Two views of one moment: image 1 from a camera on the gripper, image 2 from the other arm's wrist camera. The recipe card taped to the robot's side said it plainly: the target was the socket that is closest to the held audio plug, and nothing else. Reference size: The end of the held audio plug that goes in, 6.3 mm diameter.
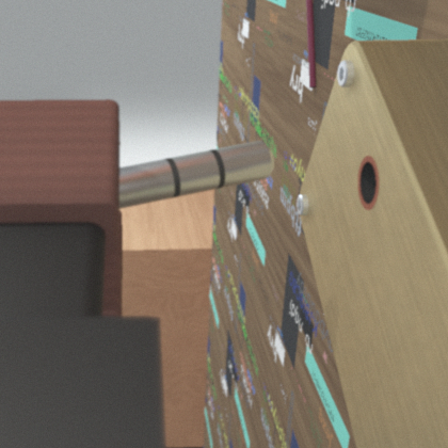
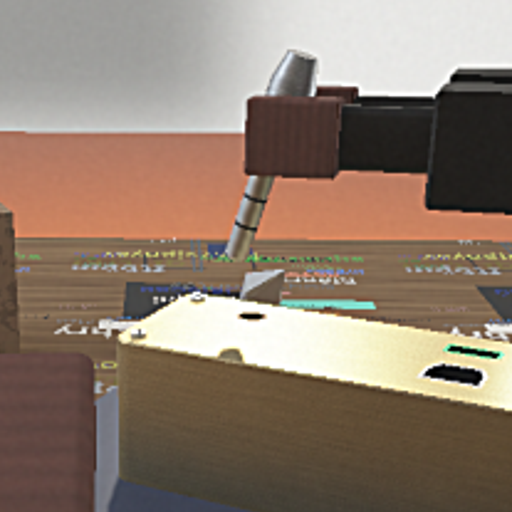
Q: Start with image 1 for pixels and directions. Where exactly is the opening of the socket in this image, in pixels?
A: [368, 182]
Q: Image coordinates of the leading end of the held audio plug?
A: [267, 158]
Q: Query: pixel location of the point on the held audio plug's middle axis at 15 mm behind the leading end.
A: [182, 175]
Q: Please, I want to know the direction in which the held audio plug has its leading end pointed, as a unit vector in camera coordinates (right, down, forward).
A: [0.95, -0.20, 0.23]
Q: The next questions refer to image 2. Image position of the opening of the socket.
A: [251, 316]
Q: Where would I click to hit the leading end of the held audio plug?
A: [235, 258]
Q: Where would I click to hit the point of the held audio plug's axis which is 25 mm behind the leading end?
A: [265, 166]
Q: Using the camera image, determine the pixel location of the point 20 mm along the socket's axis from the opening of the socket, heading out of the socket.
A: [255, 242]
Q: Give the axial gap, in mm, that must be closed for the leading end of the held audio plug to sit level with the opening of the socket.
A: 15.2 mm
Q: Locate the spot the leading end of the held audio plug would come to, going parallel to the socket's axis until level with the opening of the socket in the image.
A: [232, 313]
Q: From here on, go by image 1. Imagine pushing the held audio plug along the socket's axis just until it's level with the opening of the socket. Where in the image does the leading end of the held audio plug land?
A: [359, 156]
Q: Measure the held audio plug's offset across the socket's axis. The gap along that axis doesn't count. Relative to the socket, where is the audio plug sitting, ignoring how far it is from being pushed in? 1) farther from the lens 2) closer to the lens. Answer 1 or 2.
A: 1
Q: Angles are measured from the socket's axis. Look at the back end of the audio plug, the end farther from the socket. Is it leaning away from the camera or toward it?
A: Toward it
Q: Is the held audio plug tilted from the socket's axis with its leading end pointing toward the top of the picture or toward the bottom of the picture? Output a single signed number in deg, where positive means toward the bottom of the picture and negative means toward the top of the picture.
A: -10
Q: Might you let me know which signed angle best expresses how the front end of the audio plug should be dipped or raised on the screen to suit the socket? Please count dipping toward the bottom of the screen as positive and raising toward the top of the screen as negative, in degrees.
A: +10°
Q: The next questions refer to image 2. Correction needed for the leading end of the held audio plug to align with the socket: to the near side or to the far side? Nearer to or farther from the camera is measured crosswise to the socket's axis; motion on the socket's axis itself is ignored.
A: near side
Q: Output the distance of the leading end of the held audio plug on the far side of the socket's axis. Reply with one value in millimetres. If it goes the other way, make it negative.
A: 2.2
